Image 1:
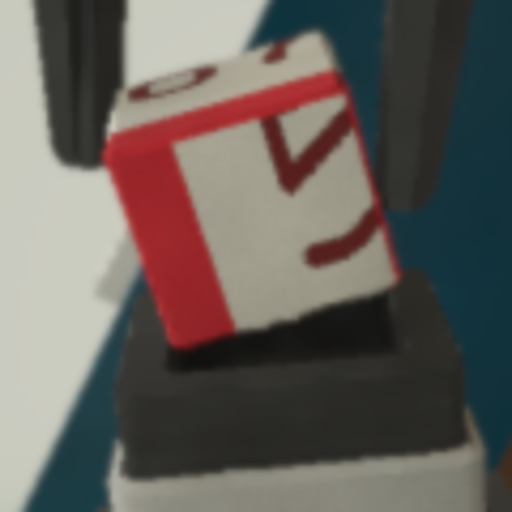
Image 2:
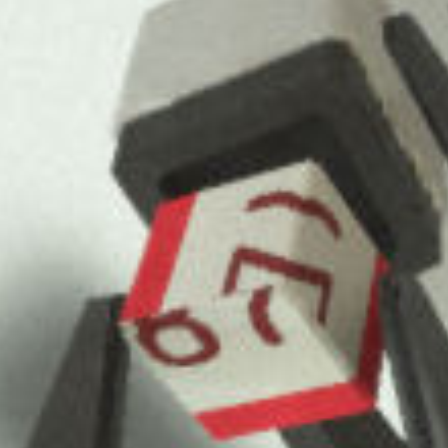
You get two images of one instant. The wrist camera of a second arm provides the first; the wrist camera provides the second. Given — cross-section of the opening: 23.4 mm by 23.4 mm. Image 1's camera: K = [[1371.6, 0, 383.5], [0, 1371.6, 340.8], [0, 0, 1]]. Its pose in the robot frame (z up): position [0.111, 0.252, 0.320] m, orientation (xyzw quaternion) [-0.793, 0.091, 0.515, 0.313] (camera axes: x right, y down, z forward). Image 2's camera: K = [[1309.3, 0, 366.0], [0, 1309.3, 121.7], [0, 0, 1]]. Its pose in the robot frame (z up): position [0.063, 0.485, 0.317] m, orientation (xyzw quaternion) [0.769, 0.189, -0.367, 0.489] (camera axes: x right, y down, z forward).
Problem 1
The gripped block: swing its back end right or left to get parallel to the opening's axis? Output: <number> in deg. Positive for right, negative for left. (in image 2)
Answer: 7

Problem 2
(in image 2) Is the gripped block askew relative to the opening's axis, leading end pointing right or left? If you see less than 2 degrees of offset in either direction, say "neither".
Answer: right

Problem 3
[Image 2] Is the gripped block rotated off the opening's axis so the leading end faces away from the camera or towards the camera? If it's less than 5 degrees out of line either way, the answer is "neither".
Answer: towards

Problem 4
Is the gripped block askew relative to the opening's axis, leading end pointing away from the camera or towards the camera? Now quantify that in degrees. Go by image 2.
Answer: towards, 11 degrees

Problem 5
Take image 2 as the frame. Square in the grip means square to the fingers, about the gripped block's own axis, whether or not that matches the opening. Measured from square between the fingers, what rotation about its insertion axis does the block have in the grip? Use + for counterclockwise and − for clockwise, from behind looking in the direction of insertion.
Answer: 27°

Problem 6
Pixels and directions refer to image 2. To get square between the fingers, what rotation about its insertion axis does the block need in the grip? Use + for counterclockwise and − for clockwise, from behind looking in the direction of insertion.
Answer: -27°
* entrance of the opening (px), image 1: (285, 323)
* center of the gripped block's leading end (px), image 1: (281, 277)
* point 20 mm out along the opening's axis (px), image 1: (268, 127)
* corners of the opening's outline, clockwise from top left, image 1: (175, 298), (388, 279), (413, 352), (163, 374)
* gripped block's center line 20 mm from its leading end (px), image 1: (221, 88)
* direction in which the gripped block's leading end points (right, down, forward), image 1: [0.25, 0.86, 0.44]
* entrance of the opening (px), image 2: (280, 216)
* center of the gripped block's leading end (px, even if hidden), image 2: (279, 240)
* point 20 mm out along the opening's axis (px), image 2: (272, 318)
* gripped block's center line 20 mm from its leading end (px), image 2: (247, 370)
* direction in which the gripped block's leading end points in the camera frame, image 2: [0.13, -0.66, 0.74]
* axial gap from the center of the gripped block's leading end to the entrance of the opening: 0.50 cm
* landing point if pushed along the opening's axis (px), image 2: (280, 217)
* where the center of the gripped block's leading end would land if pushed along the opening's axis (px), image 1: (285, 323)

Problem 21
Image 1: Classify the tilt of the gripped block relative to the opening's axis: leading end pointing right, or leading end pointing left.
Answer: right
